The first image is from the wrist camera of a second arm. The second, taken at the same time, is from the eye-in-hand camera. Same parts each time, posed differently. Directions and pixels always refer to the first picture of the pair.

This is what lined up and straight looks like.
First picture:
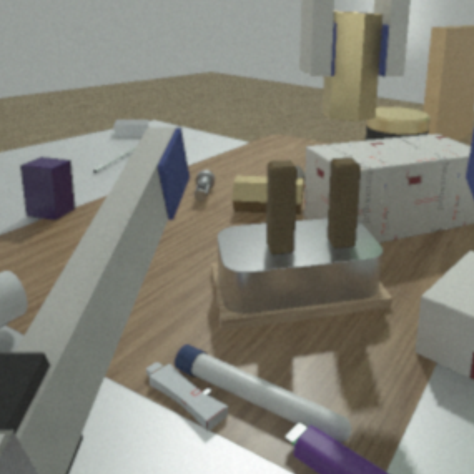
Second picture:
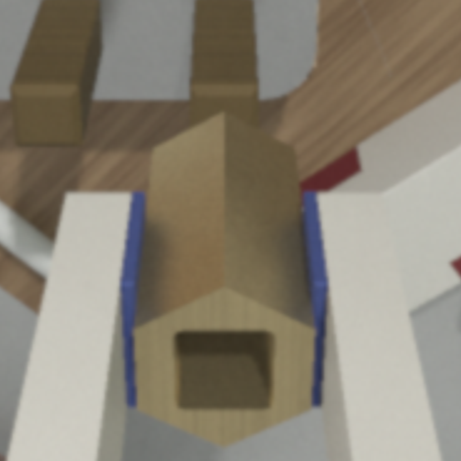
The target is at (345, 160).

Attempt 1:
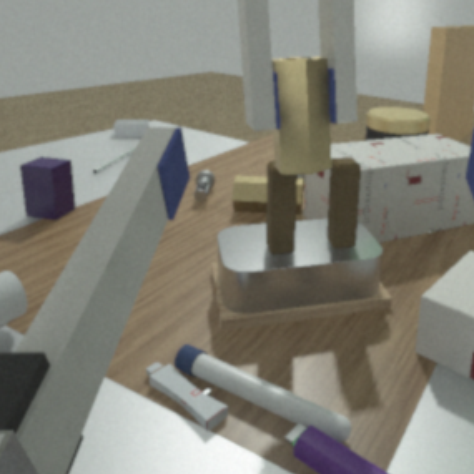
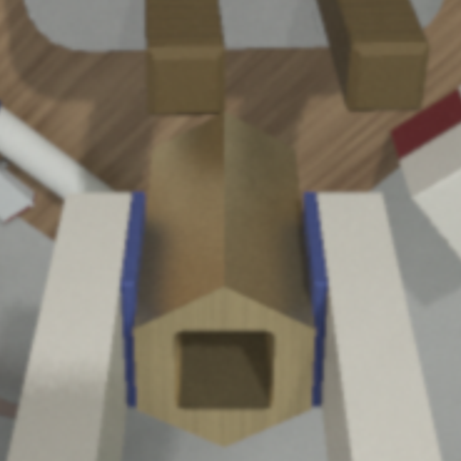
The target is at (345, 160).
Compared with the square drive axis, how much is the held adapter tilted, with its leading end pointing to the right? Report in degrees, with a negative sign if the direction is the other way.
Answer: 5
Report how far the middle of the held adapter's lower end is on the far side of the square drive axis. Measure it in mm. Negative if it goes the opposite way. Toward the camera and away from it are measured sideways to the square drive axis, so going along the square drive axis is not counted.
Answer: -24
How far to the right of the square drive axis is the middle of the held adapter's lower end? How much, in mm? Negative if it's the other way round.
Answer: -20
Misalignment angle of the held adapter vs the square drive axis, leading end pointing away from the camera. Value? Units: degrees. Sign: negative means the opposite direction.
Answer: -4
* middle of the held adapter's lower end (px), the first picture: (303, 167)
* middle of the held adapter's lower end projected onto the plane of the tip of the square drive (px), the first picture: (302, 174)
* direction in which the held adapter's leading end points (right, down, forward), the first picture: [0.04, 0.98, 0.20]

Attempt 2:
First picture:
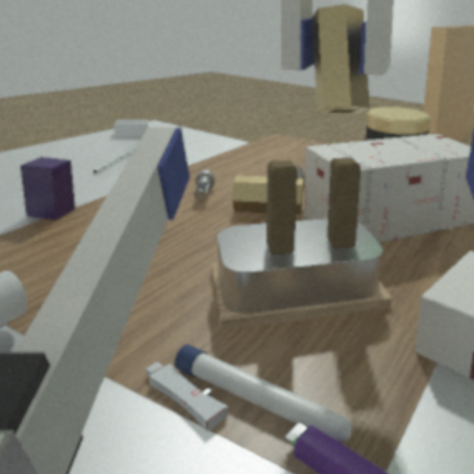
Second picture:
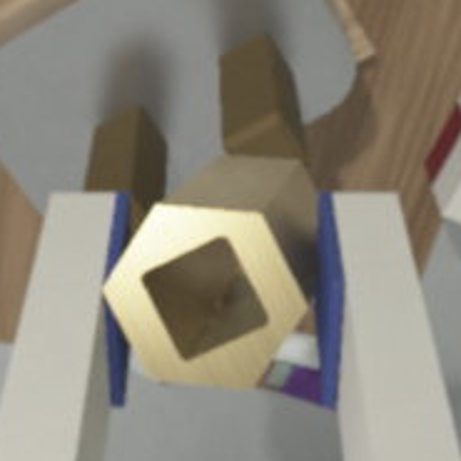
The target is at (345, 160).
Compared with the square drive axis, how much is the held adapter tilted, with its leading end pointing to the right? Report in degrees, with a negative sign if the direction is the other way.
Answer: 7
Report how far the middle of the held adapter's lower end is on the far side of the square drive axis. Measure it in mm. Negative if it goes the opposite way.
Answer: 0
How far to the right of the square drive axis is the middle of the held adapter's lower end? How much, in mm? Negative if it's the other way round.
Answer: -3
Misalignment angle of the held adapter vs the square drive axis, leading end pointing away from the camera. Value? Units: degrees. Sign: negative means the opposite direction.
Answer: -20
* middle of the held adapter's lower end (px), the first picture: (343, 111)
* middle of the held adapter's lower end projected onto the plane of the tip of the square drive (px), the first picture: (340, 160)
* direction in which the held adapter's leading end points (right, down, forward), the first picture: [0.06, 0.99, -0.08]

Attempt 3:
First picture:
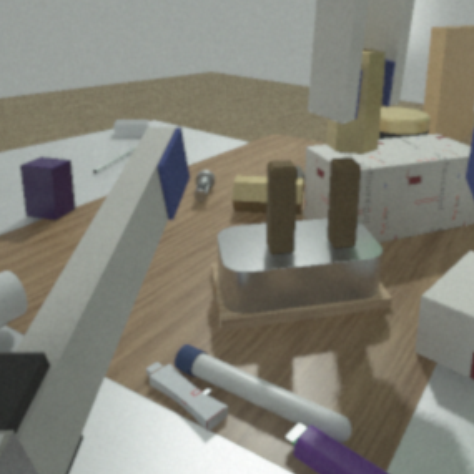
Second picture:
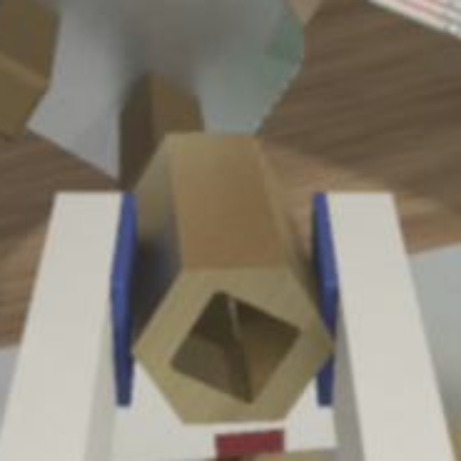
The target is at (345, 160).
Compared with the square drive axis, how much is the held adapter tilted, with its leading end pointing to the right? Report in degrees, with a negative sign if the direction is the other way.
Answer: 0
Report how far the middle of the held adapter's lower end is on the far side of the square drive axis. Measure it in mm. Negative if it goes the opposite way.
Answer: 6
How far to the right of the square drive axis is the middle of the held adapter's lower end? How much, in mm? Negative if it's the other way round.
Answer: 3
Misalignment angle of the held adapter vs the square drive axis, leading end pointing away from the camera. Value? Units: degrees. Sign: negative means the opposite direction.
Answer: 0
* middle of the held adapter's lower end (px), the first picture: (352, 147)
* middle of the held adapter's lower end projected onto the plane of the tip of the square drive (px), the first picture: (351, 157)
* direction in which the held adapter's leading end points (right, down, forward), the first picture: [-0.05, 0.96, 0.27]
